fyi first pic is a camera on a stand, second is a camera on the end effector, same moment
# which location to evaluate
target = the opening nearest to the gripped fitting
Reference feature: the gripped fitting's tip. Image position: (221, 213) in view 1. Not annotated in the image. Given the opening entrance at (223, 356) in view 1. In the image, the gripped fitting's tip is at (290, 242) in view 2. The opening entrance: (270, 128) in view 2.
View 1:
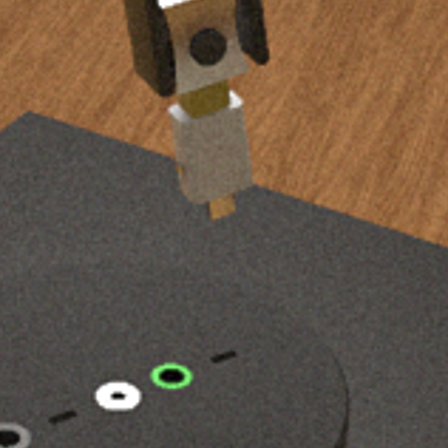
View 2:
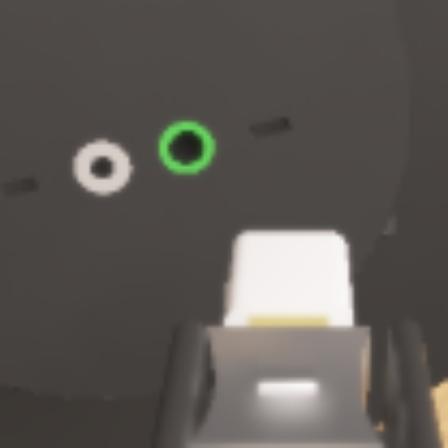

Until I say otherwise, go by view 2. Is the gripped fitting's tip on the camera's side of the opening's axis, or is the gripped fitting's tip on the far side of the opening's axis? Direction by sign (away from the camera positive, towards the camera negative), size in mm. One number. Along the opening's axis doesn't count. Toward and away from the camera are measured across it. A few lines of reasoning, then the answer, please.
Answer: View 2: leading end at (290, 242), opening at (270, 128)
View 1: leading end at (221, 213), opening at (223, 356)
Let g be the gap along the axis, d the offset away from view 2's camera, and s the offset to the right in view 2
s ≈ -3.1 mm
In view 2 it looks 17.2 mm out along the axis: 0.43 g + 0.9 d + 0.02 s = 17.2
In view 1 it looks 34.5 mm out along the axis: 0.82 g - 0.41 d + 0.4 s = 34.5
Solving: g = 42.9 mm, d = -1.3 mm
Answer: -1.3
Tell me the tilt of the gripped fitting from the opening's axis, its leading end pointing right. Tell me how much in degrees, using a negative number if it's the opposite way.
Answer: 8
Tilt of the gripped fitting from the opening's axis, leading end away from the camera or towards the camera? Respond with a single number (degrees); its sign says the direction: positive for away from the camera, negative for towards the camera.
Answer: 7
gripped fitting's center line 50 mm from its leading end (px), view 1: (194, 35)
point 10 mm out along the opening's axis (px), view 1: (226, 323)
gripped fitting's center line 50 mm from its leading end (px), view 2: (287, 428)
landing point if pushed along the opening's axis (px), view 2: (252, 128)
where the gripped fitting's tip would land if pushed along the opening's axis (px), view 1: (211, 359)
